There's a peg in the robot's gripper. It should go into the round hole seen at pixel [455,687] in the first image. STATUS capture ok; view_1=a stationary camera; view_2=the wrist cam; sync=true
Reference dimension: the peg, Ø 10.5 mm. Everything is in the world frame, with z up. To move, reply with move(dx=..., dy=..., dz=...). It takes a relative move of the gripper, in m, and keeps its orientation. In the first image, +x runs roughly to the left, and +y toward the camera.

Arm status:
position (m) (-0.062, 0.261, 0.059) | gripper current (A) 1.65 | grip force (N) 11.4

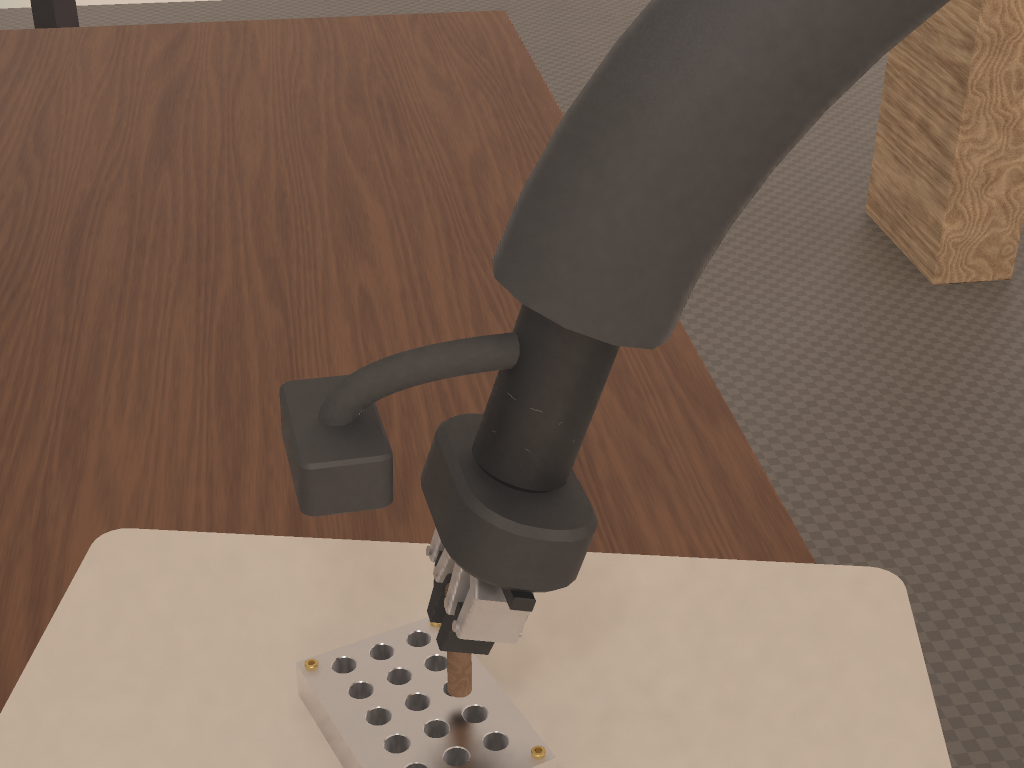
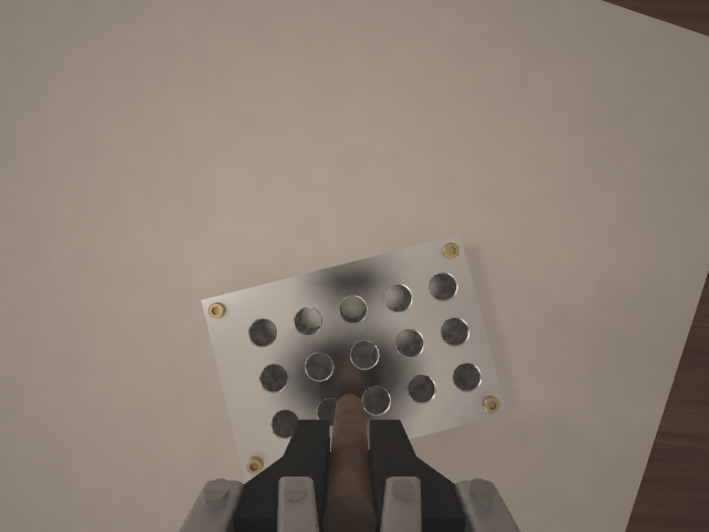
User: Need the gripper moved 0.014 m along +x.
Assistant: move(dx=0.014, dy=0.000, dz=0.000)

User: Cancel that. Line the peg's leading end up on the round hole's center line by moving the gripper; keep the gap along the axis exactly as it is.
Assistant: move(dx=0.002, dy=-0.010, dz=0.000)
